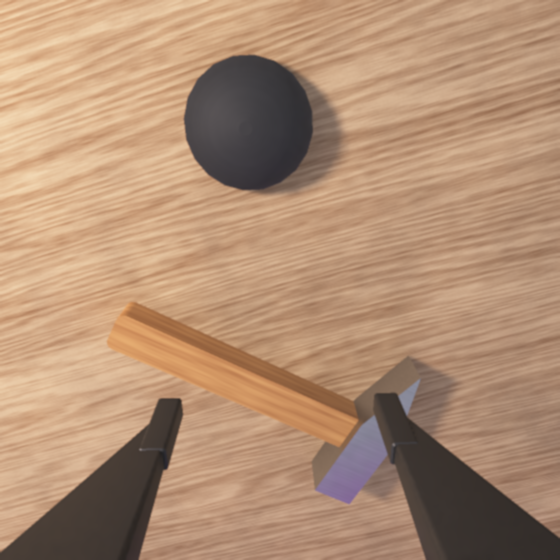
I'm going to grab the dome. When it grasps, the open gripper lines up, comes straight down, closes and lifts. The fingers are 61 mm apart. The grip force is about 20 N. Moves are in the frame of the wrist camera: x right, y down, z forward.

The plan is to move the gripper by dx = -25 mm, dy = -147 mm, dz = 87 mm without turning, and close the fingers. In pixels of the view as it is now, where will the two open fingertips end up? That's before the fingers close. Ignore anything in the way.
[170, 70] and [290, 68]

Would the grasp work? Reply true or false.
false

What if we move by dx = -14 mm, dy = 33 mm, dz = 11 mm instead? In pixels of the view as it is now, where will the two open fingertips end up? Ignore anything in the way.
[149, 493] and [326, 488]

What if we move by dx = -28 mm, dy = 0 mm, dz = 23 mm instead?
[120, 389] and [285, 385]
